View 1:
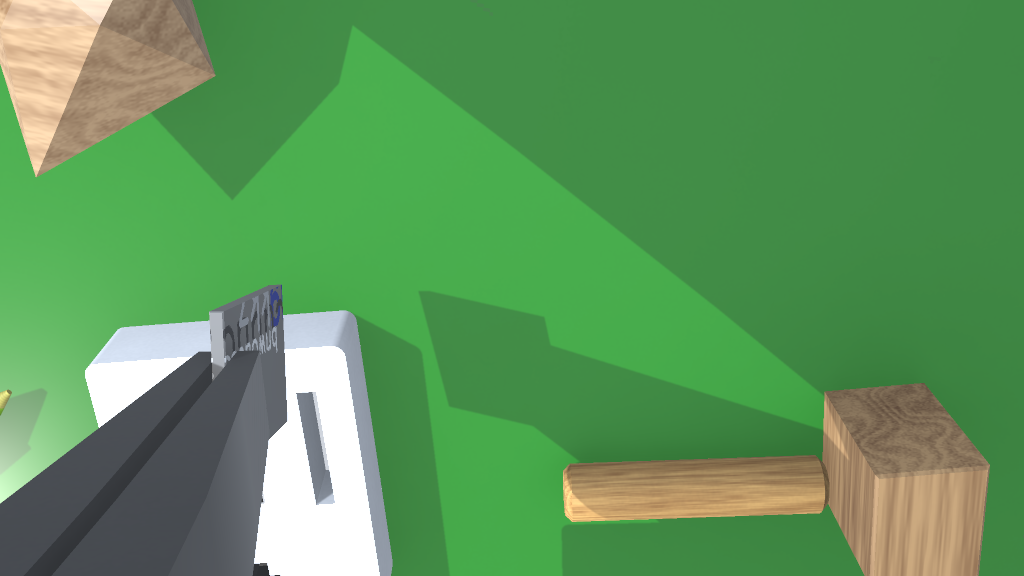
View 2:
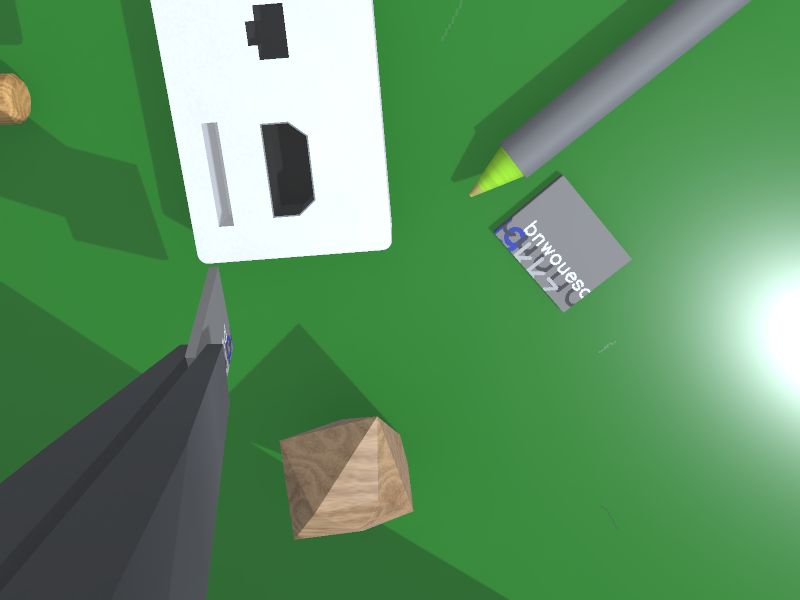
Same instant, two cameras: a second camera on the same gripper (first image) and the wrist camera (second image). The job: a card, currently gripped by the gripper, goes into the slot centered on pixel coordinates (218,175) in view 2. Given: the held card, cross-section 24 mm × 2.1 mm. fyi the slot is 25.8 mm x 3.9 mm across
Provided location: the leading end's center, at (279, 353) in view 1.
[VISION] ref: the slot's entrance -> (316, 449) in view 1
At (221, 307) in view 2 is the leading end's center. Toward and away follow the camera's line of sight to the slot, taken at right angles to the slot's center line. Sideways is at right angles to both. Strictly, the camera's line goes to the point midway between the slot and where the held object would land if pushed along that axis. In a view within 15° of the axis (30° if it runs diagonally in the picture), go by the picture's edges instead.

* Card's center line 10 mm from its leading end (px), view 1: (263, 364)
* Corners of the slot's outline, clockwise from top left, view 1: (296, 393), (316, 391), (335, 503), (316, 504)
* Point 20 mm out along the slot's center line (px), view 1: (298, 508)
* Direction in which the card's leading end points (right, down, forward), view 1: [0.04, -0.12, 0.99]
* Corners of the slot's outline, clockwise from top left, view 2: (201, 123), (217, 122), (234, 225), (218, 226)
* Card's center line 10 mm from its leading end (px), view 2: (215, 333)
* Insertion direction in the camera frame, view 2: [-0.01, -0.35, 0.94]
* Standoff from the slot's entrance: 15.4 mm
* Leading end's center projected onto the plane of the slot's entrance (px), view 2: (234, 286)
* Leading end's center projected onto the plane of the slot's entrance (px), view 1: (295, 316)

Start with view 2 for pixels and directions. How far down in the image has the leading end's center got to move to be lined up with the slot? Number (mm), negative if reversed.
-28.9

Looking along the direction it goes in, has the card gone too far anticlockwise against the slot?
No

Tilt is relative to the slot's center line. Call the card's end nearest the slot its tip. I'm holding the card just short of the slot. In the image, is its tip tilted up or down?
Up

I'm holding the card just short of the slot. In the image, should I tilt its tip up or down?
Down
